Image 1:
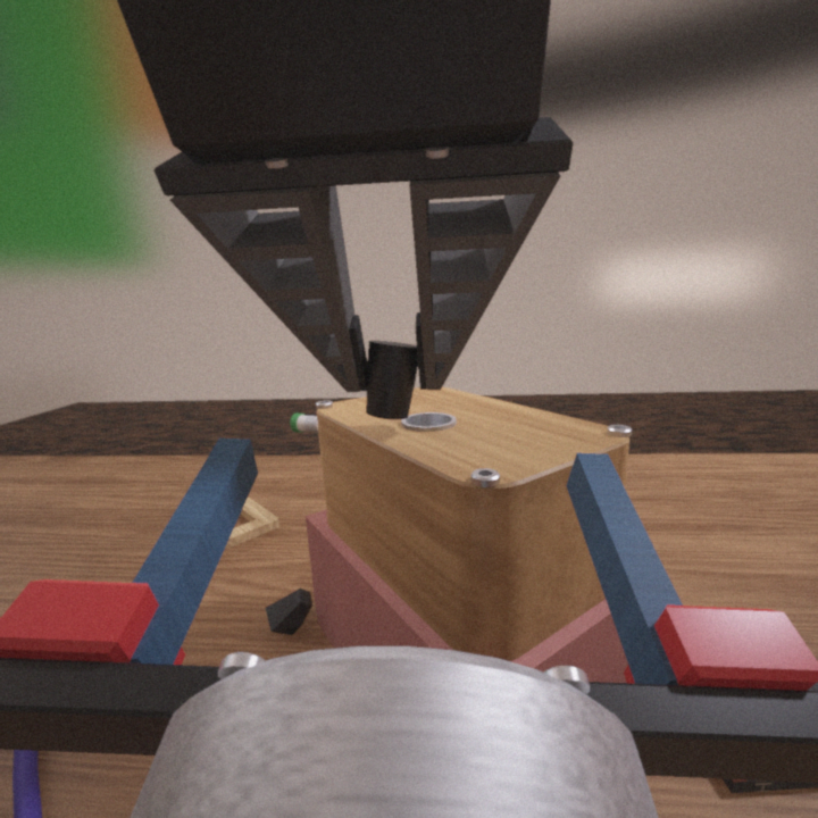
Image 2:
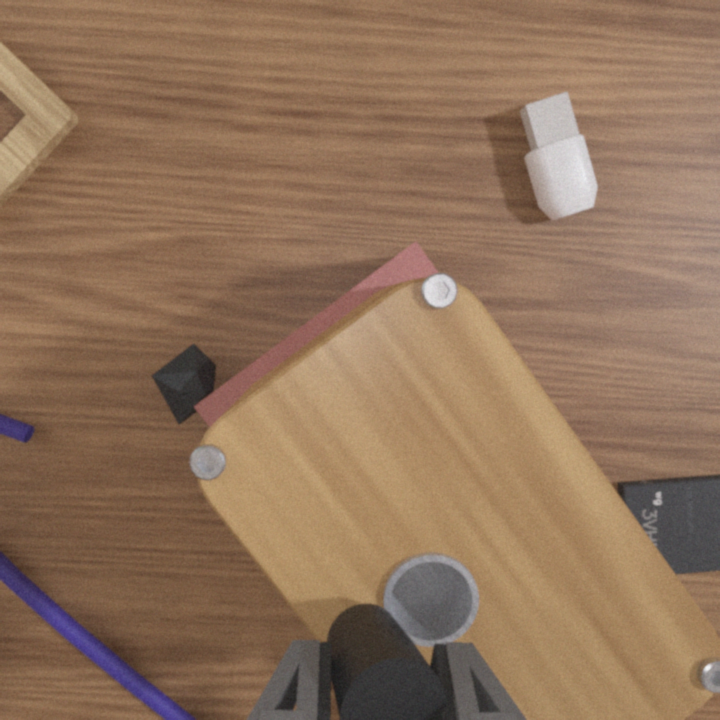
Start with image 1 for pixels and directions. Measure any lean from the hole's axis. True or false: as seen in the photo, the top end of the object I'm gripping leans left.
False
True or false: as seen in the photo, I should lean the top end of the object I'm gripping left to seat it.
True
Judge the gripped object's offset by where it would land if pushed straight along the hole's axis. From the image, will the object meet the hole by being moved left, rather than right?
No
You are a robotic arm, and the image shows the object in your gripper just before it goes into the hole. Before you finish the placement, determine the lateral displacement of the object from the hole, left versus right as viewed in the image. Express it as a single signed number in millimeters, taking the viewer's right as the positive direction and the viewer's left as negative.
-14.1 mm
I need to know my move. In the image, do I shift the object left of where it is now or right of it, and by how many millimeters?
Right of it, 14.1 mm
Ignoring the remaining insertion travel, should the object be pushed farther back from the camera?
Yes.
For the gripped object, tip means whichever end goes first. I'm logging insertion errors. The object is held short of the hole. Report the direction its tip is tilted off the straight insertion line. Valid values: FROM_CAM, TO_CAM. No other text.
TO_CAM
